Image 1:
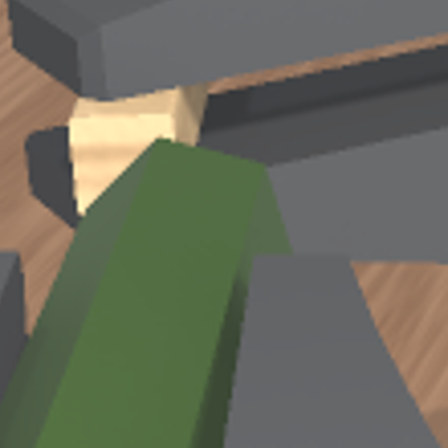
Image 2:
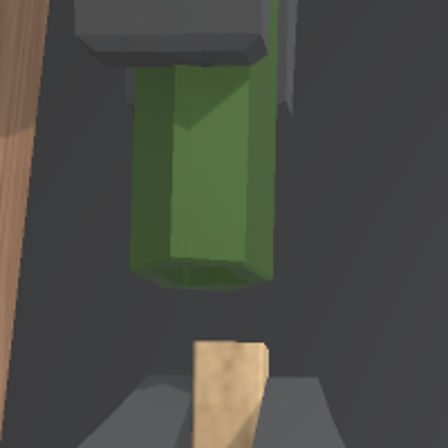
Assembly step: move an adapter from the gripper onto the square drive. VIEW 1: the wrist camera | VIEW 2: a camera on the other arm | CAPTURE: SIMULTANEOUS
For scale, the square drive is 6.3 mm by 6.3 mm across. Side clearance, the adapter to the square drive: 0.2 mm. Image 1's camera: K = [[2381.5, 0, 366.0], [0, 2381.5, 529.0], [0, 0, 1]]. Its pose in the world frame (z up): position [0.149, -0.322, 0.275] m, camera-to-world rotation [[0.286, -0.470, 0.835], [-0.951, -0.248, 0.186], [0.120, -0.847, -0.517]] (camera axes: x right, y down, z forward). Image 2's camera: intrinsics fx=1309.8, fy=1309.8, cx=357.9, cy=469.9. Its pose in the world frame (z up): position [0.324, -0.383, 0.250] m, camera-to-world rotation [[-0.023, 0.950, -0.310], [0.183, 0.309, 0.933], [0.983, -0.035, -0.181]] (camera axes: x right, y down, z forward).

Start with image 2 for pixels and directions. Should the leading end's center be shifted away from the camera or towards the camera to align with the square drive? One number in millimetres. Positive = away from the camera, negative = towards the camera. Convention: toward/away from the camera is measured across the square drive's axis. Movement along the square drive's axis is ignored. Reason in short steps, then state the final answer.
Image 2: leading end at x=201, y=276, square drive at x=232, y=346
Image 1: leading end at x=191, y=234, square drive at x=124, y=165
Let g be the gap along the axis, d the offset away from image 2's camera, and s the offset to the right in image 2
s ≈ -2.9 mm
In image 2 it looks 6.1 mm out along the axis: 0.99 g - 0.13 d = 6.1
In image 1 it looks 4.9 mm across the axis (right is positive): -0.88 d - 0.48 s = 4.9
Solving: g = 5.6 mm, d = -4.0 mm
Answer: 4.0
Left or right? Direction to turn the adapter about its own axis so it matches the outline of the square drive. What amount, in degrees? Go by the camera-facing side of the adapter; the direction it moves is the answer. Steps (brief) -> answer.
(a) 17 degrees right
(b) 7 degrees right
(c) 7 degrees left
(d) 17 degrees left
Across its leading end, its midline runs from x=146, y=280 to x=259, y=273
Matched to the square drive, that would run from x=140, y=276 to x=263, y=277
So it's rolled about 17° left
Answer: a
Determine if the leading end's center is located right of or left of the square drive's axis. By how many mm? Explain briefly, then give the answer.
Leading end at x=201, y=276, square drive at x=232, y=346
Gap along the axis ≈ 5.6 mm
Pushed straight on, it lands at x=200, y=339
Its miss has a component of 32.1 px left
Scale that way ≈ 11.08 px/mm
Offset = 32.1 / 11.08 = 2.9 mm
Answer: 2.9 mm left
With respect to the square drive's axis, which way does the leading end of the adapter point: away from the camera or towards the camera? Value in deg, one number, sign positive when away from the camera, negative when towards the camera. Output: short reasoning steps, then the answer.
Leading end at x=201, y=276
10 mm back along its center line: x=204, y=167
If it were straight, that would be at x=204, y=166
The difference has a component of 1.2 px away from the camera
At about 3.02 px/mm, that's 1.2 / 3.02 = 0.4 mm
Its rear end leans asin(0.4 / 10) = 2° that way, so its leading end points towards the camera
Answer: -2
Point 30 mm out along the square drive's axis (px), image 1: x=60, y=375
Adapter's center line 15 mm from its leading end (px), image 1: x=157, y=339
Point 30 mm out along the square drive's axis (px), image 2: x=239, y=27
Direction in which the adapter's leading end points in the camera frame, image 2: [-0.02, 1.00, -0.08]
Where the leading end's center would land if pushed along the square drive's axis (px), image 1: x=199, y=200
